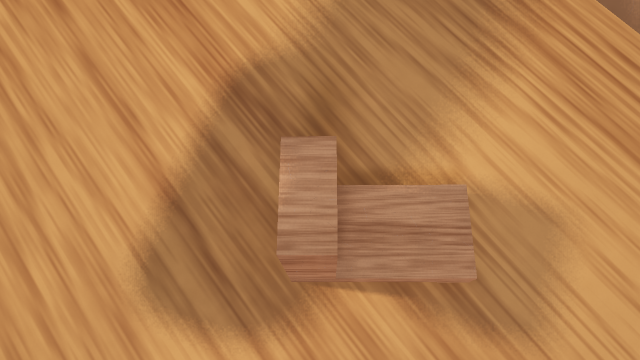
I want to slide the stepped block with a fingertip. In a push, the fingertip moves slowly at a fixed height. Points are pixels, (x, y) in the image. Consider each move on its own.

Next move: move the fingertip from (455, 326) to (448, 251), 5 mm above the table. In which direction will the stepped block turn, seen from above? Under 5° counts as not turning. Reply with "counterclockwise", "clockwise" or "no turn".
counterclockwise

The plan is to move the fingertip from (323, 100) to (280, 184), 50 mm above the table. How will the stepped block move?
It slides, and turns counterclockwise by about 25° (seen from above).

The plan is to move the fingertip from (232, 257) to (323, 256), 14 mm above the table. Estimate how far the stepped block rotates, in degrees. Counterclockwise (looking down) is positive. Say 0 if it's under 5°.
10

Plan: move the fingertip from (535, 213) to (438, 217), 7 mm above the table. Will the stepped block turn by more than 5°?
No
